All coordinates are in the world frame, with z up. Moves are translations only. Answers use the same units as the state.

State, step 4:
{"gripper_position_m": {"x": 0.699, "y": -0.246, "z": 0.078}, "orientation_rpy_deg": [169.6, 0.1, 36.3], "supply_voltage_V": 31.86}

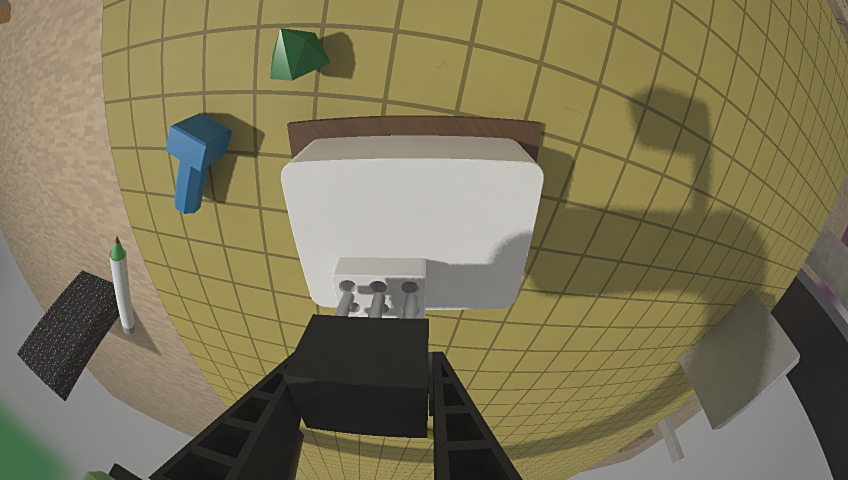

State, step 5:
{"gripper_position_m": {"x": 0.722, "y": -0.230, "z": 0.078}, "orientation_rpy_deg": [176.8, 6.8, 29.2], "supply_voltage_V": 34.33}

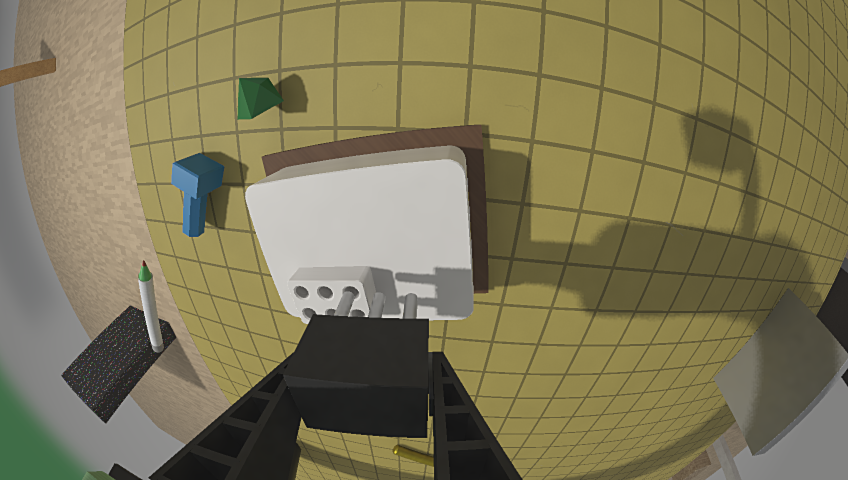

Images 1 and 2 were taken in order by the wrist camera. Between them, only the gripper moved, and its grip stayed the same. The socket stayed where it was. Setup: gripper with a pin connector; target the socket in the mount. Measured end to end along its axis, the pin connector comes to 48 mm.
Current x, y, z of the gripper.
{"x": 0.722, "y": -0.230, "z": 0.078}
